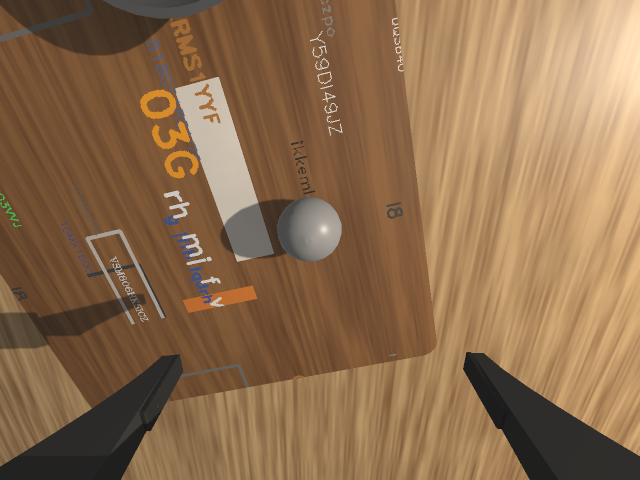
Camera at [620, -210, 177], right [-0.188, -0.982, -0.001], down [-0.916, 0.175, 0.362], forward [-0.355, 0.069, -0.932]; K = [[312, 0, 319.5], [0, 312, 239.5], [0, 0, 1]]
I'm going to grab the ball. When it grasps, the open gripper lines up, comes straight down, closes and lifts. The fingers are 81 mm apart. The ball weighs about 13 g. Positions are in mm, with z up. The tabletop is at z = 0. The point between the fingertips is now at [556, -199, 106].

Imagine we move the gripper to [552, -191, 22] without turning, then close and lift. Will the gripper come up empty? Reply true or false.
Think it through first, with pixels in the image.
Open fingertips: [234, 257] and [382, 256]
Their height above the table: 22 mm
Way in: clear.
The fingers overlap it by 9 mm from their tips.
They meet a corner or a slope.
That's too steep for friction to hold.
Answer: true

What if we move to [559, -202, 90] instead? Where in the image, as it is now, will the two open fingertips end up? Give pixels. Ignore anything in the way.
[206, 318] and [450, 316]

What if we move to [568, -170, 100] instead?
[86, 330] and [356, 328]

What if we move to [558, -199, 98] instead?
[191, 335] and [451, 333]

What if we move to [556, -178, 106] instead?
[115, 372] and [392, 370]

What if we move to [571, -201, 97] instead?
[185, 298] and [457, 295]

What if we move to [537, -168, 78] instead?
[154, 358] and [356, 356]

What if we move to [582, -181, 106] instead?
[82, 295] and [391, 293]
